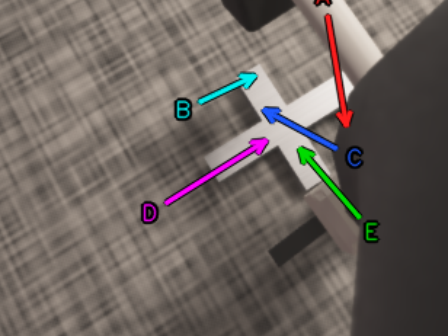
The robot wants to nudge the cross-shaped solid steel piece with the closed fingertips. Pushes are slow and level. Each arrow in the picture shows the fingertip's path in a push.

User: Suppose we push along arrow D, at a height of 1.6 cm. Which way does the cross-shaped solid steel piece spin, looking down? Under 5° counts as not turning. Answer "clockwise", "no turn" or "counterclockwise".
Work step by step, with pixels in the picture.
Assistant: The push goes from (166, 202) to (265, 141).
In the picture, it goes mostly right.
The center of mass is at (281, 128).
The push's line passes through the center of mass.
Pushing right, through the center of mass, slides it with almost no turn.
Answer: no turn
